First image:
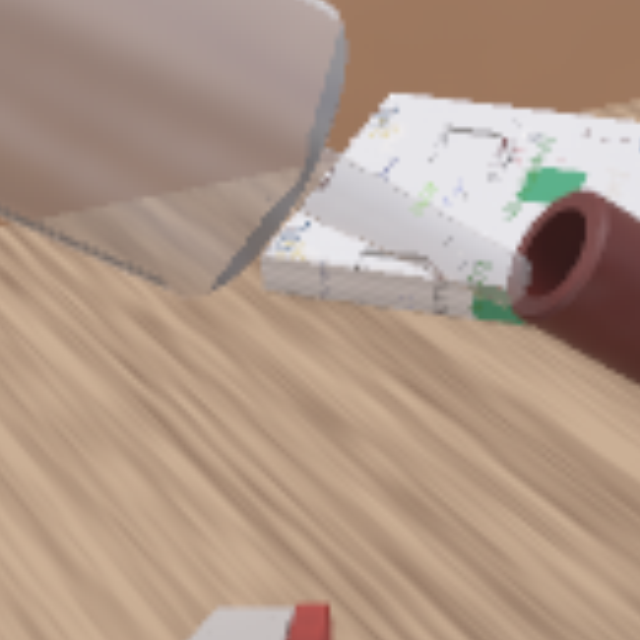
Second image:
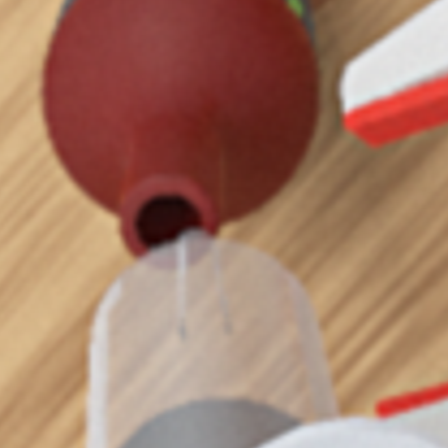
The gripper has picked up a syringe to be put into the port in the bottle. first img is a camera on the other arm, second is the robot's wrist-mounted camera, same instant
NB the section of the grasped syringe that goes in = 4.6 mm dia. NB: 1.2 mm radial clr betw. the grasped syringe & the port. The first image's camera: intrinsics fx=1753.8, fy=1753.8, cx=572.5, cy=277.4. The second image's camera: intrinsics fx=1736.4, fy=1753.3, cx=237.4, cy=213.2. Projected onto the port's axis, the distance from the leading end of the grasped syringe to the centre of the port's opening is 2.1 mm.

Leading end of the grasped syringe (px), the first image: (512, 281)
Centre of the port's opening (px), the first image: (552, 252)
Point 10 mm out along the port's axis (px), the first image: (443, 187)
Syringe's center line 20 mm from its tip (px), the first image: (274, 160)
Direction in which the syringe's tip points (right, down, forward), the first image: [0.73, 0.39, 0.56]
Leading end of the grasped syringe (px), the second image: (197, 246)
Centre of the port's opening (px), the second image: (168, 224)
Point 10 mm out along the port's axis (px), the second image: (165, 265)
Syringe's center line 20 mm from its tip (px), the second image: (205, 334)
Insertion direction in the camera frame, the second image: [0.00, -0.38, 0.92]
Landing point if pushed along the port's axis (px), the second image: (197, 238)
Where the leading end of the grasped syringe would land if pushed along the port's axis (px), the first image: (535, 294)

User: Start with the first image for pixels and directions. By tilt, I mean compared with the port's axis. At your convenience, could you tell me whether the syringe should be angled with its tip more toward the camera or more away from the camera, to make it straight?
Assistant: Toward

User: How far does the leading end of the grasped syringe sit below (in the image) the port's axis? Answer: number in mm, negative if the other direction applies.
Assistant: 3.2

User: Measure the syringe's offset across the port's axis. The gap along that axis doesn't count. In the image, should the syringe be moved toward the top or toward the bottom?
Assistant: Top

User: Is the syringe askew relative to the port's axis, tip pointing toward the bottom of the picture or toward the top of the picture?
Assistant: Up

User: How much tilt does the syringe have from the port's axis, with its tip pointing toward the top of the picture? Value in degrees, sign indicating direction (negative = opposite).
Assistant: 2
